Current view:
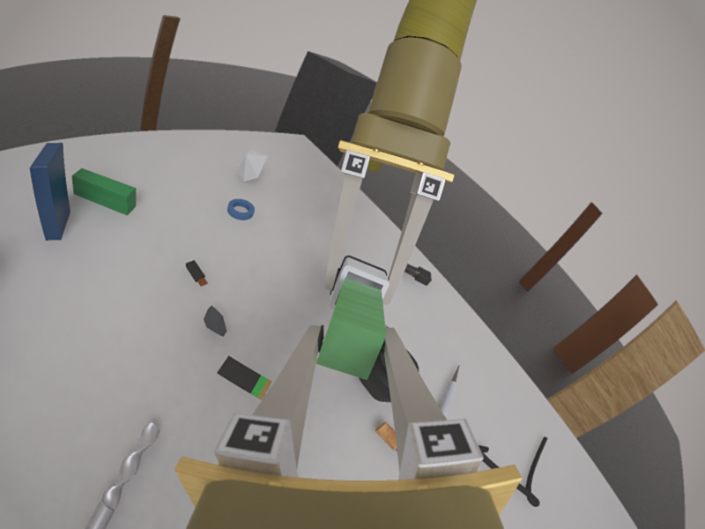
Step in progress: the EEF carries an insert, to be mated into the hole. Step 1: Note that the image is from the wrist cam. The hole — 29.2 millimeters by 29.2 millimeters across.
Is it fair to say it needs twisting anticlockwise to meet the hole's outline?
No
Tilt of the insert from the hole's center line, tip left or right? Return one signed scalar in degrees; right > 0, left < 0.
+2.9
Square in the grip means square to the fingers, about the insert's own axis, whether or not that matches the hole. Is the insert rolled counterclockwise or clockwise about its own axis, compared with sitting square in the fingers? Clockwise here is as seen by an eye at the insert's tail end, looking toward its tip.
Clockwise
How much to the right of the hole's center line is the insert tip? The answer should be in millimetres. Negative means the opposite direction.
-1.3
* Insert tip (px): x=357, y=301
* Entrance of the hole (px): x=358, y=295
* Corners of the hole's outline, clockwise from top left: x=348, y=271, x=383, y=285, x=368, y=317, x=334, y=304
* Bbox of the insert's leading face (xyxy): [333, 277, 381, 323]
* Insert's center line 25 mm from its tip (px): x=355, y=313
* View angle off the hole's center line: 18.6°
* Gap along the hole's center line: 9.7 mm
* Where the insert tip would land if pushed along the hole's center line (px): x=357, y=297
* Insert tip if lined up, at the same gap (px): x=358, y=299
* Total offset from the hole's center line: 2.1 mm
